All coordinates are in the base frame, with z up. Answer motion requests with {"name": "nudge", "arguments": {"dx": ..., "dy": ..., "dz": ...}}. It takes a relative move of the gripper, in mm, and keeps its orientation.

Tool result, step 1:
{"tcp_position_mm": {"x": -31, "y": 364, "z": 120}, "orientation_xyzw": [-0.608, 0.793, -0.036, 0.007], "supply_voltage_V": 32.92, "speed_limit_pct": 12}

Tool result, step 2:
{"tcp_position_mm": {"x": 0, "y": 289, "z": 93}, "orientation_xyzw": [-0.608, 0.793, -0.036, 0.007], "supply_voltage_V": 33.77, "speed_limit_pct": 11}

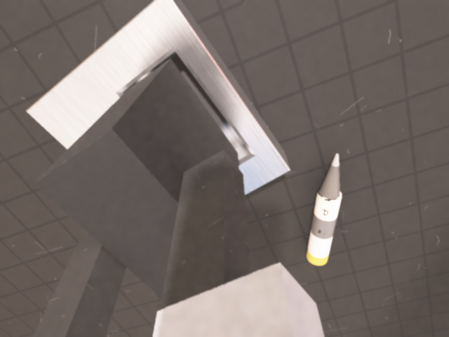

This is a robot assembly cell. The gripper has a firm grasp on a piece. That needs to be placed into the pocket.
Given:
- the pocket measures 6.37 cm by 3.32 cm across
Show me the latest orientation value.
[-0.608, 0.793, -0.036, 0.007]
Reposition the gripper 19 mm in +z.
{"name": "nudge", "arguments": {"dx": 0, "dy": 0, "dz": 19}}
